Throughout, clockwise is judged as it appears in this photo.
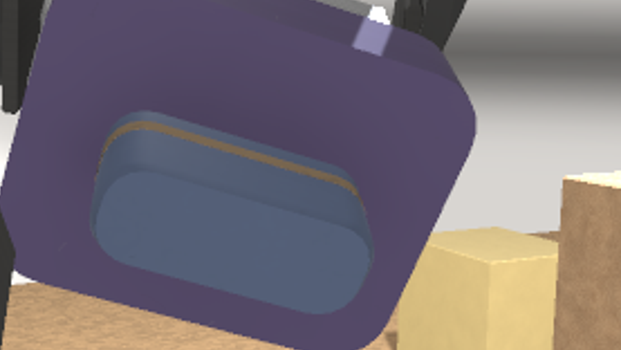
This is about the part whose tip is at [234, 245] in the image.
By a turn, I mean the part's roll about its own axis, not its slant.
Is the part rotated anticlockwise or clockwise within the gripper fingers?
clockwise
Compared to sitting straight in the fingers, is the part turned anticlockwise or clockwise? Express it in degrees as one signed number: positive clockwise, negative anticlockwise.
13.4
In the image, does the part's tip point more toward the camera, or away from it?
toward
